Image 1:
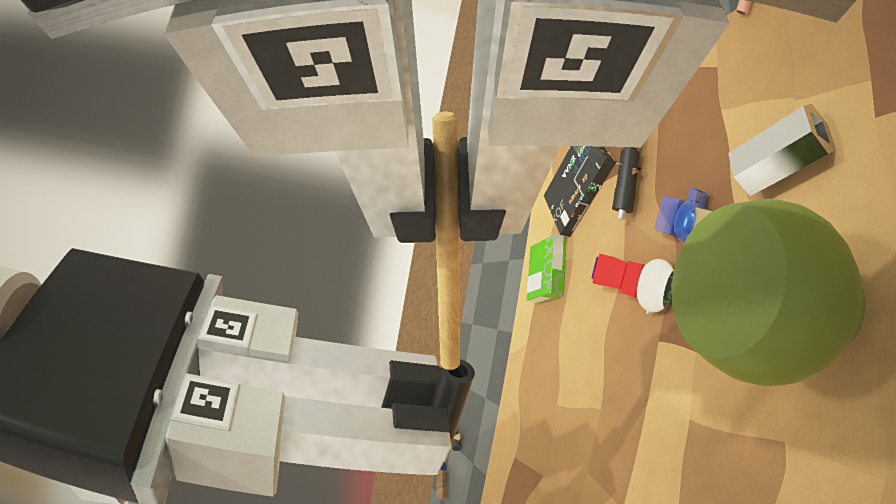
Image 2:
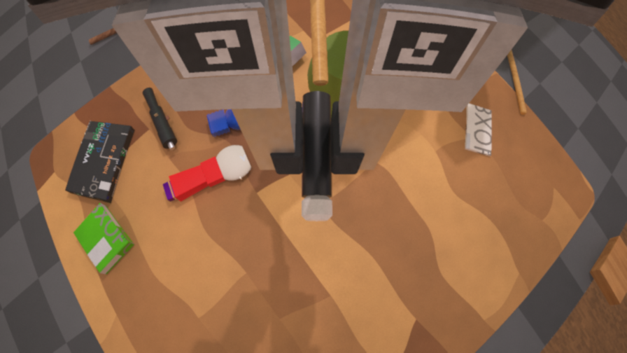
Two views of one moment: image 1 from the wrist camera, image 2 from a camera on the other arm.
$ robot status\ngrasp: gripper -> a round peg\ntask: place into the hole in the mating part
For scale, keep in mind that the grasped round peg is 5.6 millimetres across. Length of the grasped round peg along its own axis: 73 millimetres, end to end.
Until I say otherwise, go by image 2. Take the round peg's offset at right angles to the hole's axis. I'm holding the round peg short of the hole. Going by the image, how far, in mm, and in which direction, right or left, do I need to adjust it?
1.5 mm, left
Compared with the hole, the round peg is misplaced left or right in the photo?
Right
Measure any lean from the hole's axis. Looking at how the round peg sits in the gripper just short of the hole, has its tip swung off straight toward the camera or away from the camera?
Its tip has swung 11.9° away from the camera.
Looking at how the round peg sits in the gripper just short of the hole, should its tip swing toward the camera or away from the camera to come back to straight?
Its tip should swing 11.9° toward the camera.
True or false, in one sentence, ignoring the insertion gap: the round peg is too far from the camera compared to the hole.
False, it is not too far from the camera.
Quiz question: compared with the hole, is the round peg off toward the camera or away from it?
Toward it
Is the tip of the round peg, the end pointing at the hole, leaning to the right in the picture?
Yes
